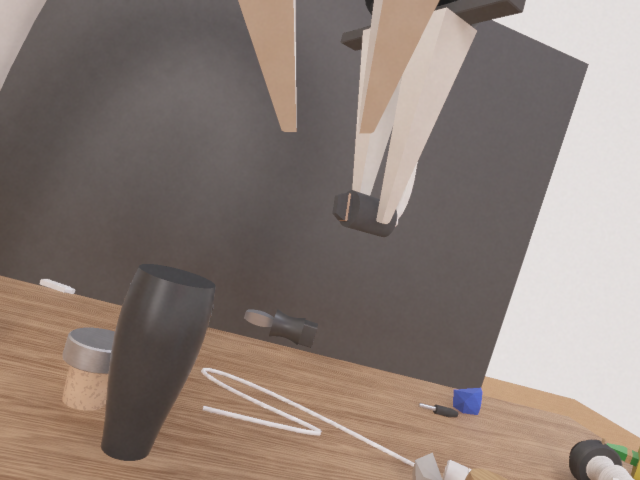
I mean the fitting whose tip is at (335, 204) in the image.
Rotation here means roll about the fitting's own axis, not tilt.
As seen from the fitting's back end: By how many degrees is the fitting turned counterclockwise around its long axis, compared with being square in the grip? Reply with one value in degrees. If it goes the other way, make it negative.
-9.7

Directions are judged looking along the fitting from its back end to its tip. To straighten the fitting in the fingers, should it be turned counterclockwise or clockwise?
counterclockwise

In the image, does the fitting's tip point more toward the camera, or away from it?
toward
